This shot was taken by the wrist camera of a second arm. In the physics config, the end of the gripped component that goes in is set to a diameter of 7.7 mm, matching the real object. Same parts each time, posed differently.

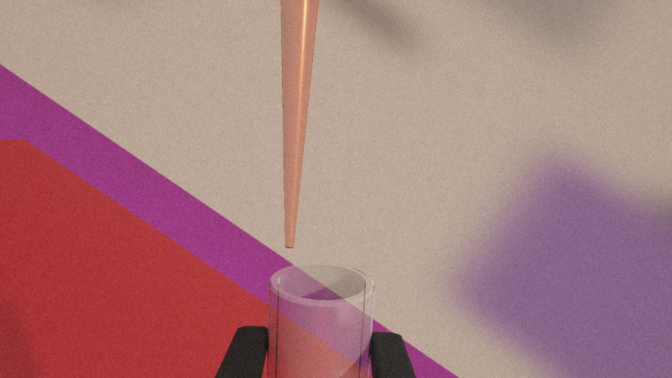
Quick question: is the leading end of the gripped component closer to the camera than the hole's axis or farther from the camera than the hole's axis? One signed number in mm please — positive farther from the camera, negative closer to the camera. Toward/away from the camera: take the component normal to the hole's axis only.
11
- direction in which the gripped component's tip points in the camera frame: [-0.04, 1.00, 0.02]

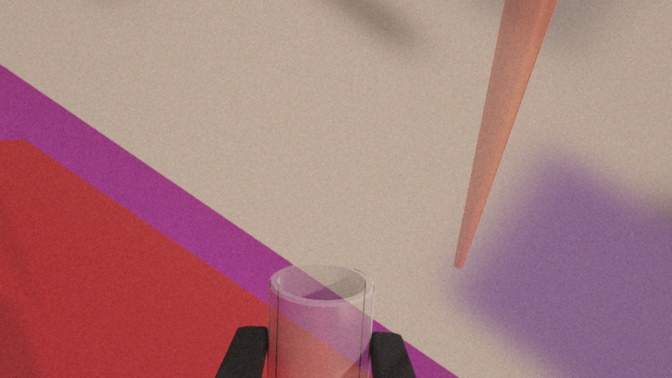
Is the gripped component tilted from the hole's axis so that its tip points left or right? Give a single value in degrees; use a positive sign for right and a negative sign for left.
-6.7
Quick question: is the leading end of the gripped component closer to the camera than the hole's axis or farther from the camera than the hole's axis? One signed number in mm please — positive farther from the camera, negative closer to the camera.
7
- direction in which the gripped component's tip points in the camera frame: [-0.14, 0.91, 0.39]

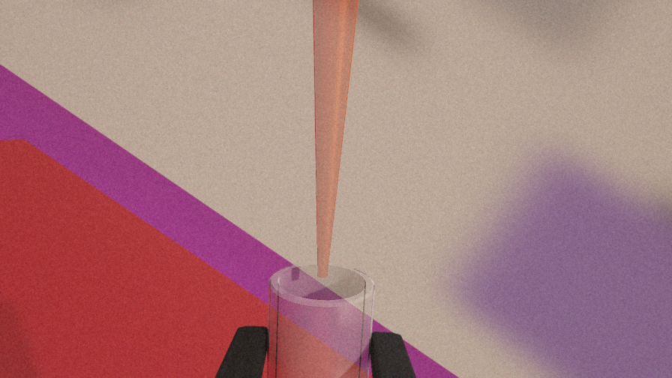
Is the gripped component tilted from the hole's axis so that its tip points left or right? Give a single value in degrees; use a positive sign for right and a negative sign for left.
0.0
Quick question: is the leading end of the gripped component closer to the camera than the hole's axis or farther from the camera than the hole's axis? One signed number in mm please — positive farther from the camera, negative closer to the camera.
0
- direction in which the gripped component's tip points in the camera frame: [-0.05, 0.97, 0.22]

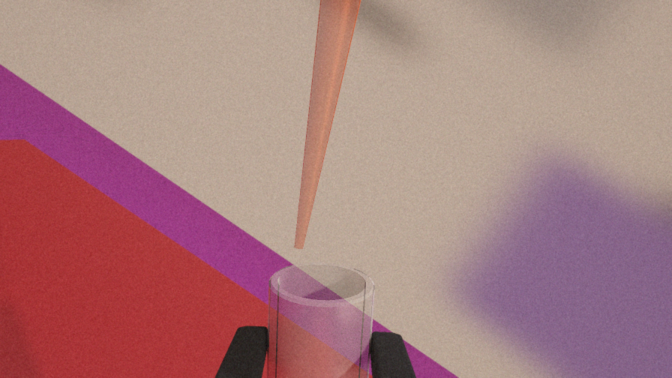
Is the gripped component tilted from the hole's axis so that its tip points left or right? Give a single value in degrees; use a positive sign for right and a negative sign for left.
-7.1
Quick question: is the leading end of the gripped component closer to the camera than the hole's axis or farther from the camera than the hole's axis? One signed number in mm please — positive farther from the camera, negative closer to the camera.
10
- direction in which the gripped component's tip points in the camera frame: [-0.17, 0.97, 0.15]

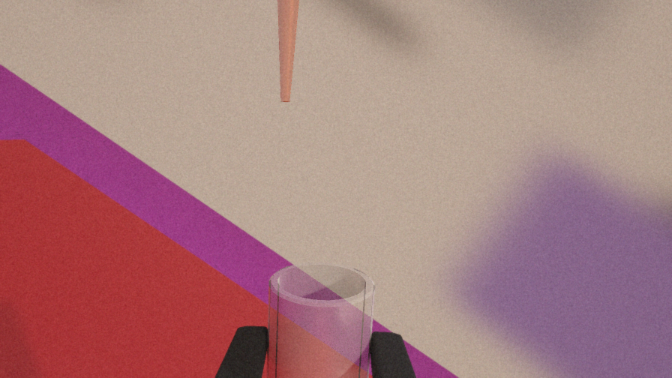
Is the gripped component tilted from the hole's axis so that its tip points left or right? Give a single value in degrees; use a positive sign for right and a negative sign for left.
0.0
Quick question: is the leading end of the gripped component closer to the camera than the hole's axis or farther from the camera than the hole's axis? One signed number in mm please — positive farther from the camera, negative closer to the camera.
13
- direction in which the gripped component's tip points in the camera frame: [-0.05, 0.97, 0.22]

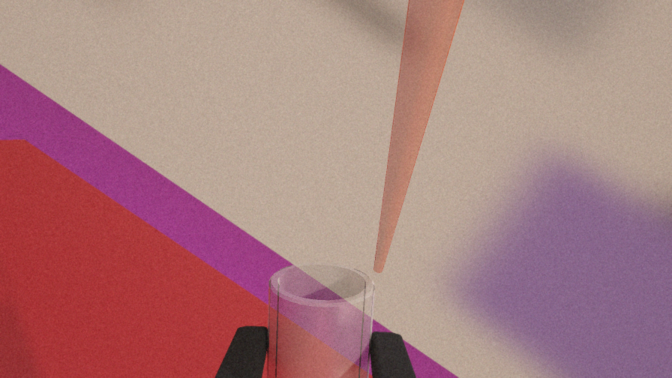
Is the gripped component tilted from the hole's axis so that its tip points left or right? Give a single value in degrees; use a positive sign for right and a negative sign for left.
-5.3
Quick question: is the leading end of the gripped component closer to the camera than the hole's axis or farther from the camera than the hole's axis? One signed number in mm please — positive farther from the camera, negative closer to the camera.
5
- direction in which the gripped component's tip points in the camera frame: [-0.12, 0.85, 0.52]

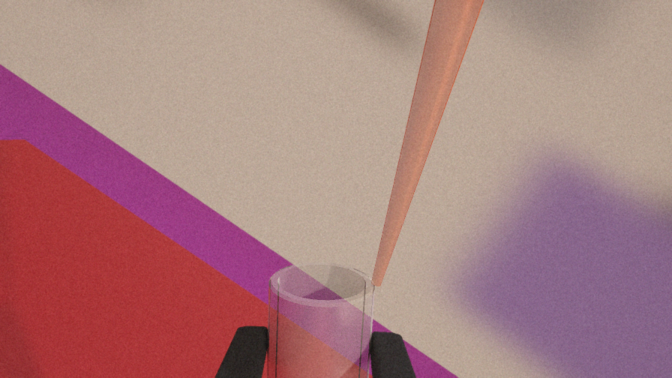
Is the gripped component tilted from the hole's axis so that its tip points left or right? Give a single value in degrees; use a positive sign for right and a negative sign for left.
-12.0
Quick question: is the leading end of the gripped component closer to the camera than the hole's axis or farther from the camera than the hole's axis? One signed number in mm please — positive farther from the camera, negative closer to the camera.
-1
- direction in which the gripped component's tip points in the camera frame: [-0.26, 0.95, 0.15]

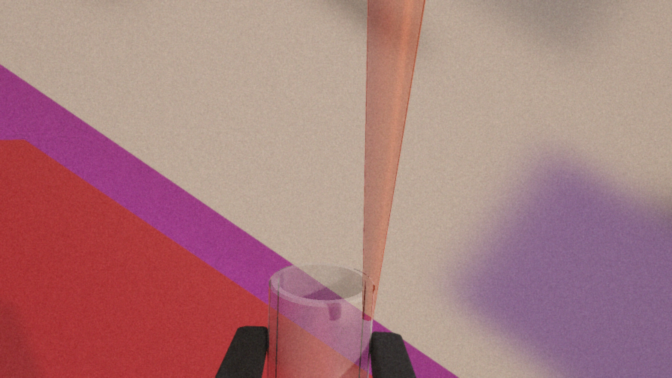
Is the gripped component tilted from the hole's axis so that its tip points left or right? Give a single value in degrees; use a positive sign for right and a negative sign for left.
-0.8
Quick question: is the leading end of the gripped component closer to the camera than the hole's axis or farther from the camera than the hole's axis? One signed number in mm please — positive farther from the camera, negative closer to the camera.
-13
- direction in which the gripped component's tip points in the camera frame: [-0.06, 0.94, 0.33]
